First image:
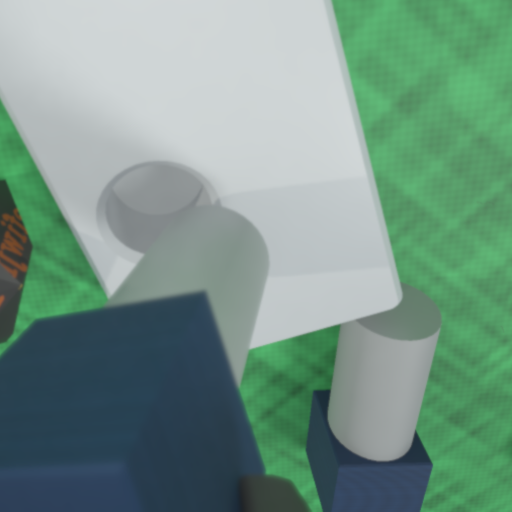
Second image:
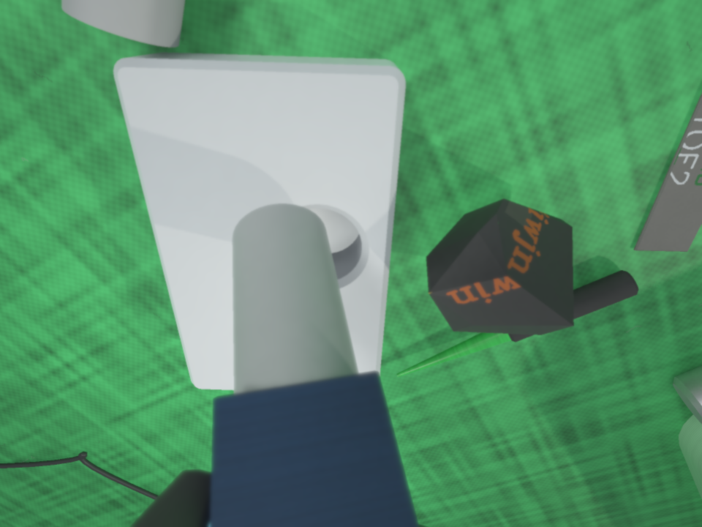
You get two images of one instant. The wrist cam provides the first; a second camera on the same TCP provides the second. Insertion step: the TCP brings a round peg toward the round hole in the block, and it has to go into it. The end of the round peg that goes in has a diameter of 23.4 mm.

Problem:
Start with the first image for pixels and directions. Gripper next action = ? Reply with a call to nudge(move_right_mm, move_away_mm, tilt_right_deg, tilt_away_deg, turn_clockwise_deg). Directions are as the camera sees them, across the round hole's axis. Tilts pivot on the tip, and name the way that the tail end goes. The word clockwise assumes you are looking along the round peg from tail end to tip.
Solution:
nudge(-10.6, -5.7, 17, 15, 0)
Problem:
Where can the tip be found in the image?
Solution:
(213, 257)
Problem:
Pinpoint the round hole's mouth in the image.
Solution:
(159, 216)
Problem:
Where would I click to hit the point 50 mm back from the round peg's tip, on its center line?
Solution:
(133, 415)
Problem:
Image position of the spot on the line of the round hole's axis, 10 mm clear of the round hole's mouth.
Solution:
(160, 243)
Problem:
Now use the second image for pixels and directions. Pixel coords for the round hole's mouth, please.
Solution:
(319, 250)
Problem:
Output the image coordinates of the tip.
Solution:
(280, 239)
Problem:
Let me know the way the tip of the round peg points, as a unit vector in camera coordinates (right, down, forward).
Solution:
[-0.20, -0.74, 0.64]
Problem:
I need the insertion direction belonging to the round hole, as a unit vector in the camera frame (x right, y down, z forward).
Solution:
[0.02, -0.52, 0.86]
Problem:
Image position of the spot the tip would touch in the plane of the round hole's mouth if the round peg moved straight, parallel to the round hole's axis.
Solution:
(286, 223)
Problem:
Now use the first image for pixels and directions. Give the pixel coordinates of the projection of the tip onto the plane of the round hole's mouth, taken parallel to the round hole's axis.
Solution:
(208, 232)
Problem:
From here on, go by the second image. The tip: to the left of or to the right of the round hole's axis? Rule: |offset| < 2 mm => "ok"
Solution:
left
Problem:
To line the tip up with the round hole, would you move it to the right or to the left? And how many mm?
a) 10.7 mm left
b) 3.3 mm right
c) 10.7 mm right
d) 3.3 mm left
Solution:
c
